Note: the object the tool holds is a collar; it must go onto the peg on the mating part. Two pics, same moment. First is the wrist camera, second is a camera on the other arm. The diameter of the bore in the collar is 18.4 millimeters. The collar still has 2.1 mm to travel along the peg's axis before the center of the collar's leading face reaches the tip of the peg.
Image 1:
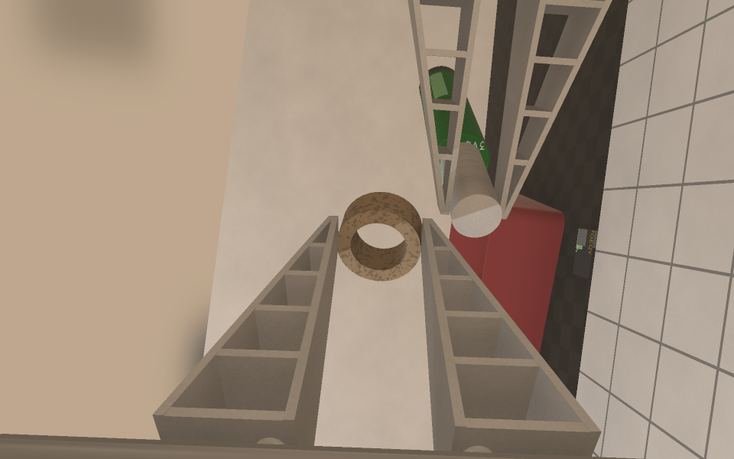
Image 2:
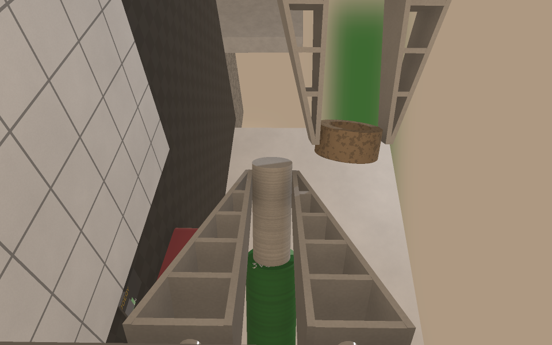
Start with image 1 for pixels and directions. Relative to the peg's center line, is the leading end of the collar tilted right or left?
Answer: Right
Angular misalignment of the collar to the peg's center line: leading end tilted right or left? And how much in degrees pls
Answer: 4.8 deg right
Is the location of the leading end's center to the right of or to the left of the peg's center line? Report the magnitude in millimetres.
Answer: 32.5 mm left
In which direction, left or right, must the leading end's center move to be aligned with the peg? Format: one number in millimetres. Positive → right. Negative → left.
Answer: 32.5
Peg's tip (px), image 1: (476, 216)
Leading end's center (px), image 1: (382, 226)
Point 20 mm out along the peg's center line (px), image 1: (486, 249)
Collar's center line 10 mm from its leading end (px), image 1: (379, 242)
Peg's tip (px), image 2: (272, 162)
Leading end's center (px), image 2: (345, 154)
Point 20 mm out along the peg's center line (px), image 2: (272, 115)
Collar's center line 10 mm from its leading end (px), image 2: (349, 132)
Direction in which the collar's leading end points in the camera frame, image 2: [-0.09, 0.95, 0.30]
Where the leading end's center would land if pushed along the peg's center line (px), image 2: (345, 159)
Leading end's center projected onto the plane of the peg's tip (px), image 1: (382, 223)
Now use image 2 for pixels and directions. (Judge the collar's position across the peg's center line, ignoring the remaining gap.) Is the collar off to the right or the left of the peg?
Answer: It's off to the right.
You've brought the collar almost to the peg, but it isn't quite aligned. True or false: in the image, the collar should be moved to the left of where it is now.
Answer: True
